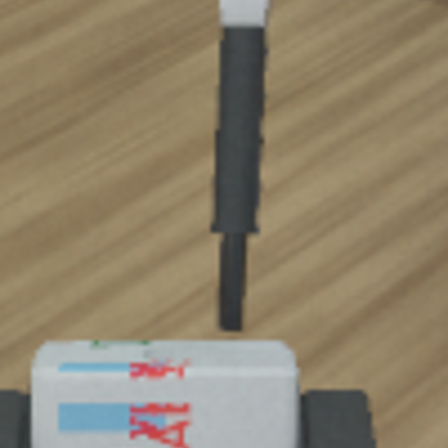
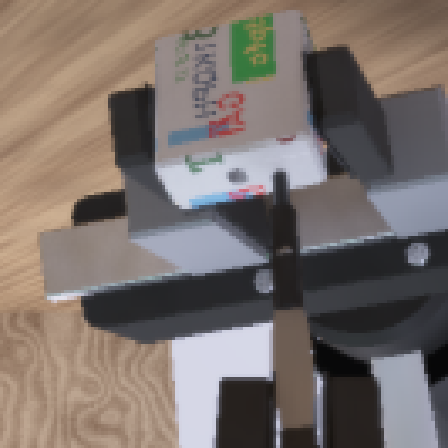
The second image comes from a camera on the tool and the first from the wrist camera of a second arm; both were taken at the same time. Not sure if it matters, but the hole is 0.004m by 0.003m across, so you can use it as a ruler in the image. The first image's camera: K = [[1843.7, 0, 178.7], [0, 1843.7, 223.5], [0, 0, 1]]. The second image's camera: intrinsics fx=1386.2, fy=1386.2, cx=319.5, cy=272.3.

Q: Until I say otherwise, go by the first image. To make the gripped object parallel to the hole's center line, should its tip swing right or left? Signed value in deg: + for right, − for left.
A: 2.8
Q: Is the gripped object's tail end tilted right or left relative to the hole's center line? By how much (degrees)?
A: 2.8° right
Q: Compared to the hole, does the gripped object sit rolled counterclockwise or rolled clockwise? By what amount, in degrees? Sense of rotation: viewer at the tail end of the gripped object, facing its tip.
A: Can't tell exactly from this view: probably between 21.0° clockwise and 34.0° counterclockwise. I'd look again from closer, or from another side.
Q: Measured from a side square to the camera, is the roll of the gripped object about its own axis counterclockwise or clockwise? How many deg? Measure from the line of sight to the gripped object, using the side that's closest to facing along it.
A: Hard to tell from this view: probably between 21.0° clockwise and 37.0° counterclockwise. A closer look or another angle would help.
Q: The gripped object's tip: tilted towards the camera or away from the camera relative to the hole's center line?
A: towards
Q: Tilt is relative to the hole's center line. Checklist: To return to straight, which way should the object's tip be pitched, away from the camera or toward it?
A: The tip should be pitched 10.1° away from the camera.
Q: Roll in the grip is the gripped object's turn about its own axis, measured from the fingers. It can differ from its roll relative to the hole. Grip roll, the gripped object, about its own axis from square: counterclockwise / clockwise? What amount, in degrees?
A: Can't tell exactly from this view: probably between 42.0° clockwise and 14.0° counterclockwise. A closer look or another angle would help.
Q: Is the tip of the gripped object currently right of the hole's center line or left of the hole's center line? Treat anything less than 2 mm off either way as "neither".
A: right
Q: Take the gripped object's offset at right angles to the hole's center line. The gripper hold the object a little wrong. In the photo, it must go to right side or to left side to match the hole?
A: Left side
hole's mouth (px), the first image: (157, 354)
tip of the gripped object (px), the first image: (229, 330)
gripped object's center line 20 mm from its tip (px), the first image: (240, 122)
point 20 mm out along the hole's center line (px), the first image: (157, 146)
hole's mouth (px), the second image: (237, 176)
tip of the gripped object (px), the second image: (280, 178)
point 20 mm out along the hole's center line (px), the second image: (241, 284)
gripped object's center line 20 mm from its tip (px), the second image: (286, 271)
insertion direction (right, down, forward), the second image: [-0.06, -0.84, 0.54]
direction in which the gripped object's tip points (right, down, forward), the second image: [-0.07, -0.72, 0.69]
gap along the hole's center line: 2.2 mm
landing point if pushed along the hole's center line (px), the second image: (279, 166)
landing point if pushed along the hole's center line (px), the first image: (229, 352)
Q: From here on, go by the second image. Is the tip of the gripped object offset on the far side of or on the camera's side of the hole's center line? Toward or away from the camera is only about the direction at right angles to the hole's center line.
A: camera's side
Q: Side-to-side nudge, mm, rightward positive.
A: -6.6 mm
